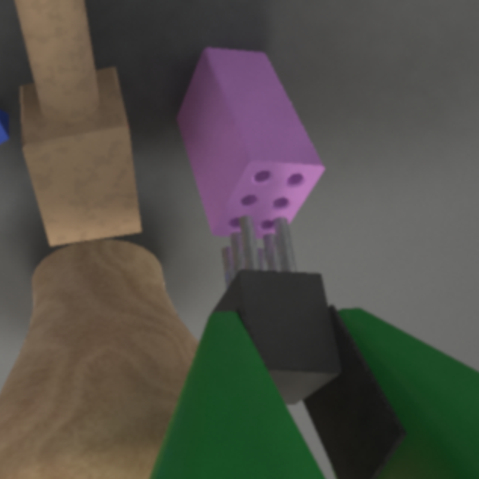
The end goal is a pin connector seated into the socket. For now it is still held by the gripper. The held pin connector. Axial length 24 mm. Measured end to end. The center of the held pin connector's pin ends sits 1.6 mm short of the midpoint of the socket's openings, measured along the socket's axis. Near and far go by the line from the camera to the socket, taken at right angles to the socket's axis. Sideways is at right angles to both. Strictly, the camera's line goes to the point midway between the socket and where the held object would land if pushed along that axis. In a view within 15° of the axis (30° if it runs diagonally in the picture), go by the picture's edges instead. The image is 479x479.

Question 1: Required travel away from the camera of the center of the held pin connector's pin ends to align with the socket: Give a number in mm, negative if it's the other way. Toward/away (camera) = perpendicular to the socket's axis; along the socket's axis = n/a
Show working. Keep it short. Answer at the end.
Tip at (252,235), socket at (265,202)
Gap along the axis ≈ 1.6 mm
Pushed straight in, it lands at (250,227)
Its miss has a component of 18.8 px away from the camera
Scale that way ≈ 4.03 px/mm
Offset = 18.8 / 4.03 = 4.7 mm
Answer: -4.7
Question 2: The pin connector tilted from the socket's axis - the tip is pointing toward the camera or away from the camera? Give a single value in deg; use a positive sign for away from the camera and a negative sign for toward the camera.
-9
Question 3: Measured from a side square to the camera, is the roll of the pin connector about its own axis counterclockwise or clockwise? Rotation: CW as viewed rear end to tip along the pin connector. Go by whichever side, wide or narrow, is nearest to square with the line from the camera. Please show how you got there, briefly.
Across its tip, its midline runs from (232,234) to (273,236)
Square to the camera, that would run from (231,237) to (274,232)
So it's rolled about 20° clockwise
Answer: Clockwise
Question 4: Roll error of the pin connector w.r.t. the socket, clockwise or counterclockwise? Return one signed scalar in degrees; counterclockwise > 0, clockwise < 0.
8
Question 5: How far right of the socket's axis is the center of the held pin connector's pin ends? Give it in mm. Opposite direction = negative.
-3.4
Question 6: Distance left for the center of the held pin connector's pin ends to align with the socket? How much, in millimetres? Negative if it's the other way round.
-3.4
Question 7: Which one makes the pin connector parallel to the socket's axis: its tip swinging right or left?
Left
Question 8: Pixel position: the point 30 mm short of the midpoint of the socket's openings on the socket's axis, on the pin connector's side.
(336,380)
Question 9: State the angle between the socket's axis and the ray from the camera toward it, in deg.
50 degrees
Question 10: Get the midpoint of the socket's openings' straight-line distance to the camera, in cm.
10.6 cm
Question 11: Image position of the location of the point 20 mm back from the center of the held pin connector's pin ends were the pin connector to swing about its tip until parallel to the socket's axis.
(293,345)
